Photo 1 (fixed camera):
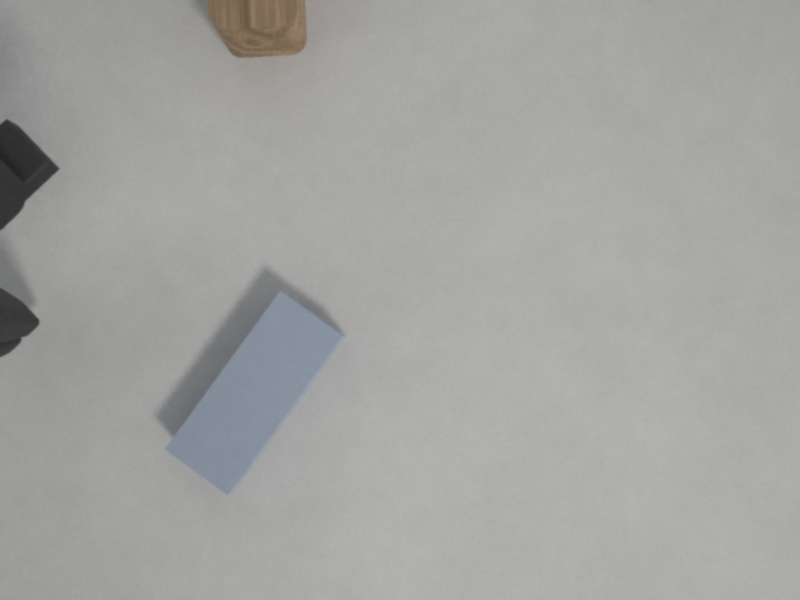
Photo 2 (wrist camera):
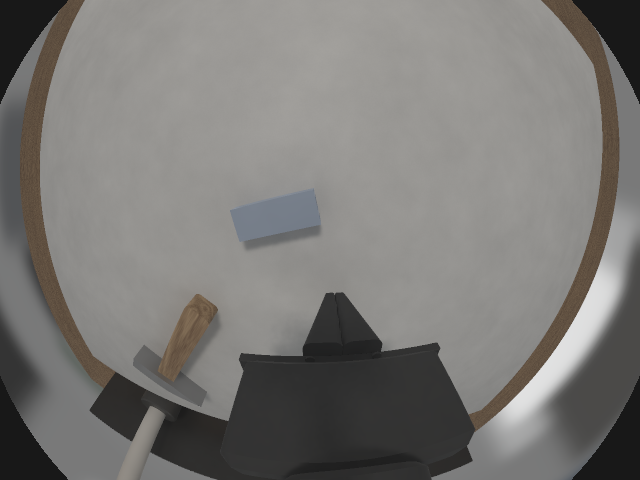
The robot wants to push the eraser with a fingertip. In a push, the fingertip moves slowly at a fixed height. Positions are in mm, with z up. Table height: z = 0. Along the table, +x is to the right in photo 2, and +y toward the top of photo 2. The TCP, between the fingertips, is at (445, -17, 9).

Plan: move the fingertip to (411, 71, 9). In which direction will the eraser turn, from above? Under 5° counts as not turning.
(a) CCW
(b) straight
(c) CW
a

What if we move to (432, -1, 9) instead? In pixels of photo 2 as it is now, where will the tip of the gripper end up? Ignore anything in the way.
(318, 280)

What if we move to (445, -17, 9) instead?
(333, 297)

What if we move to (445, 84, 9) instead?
(337, 163)
